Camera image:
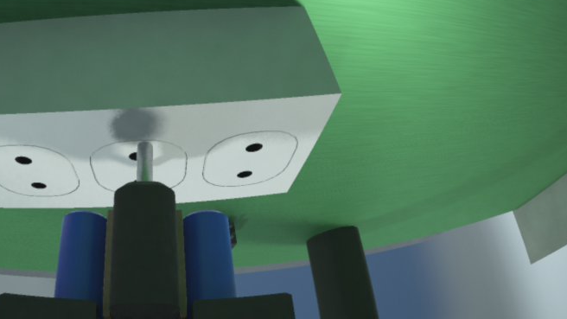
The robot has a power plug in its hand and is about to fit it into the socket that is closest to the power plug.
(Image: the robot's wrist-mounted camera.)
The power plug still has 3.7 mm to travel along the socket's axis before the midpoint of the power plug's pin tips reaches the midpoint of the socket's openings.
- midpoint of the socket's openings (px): [139, 170]
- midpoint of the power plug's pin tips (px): [145, 163]
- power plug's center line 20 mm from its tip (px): [145, 223]
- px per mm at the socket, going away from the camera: 1.4
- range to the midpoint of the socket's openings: 13.7 cm
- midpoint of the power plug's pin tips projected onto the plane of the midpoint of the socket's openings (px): [144, 152]

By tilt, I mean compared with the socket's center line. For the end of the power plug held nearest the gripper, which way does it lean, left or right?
left

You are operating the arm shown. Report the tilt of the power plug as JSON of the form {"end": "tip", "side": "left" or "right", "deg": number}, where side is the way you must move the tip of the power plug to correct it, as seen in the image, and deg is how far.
{"end": "tip", "side": "left", "deg": 2.6}

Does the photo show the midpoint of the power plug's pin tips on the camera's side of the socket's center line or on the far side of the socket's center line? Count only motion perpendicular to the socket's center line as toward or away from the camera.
camera's side

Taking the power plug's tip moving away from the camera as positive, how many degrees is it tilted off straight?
6.2°

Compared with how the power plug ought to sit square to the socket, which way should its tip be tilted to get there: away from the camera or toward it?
Toward it

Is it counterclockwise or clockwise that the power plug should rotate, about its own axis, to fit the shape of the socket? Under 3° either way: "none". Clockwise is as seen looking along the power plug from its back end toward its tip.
none
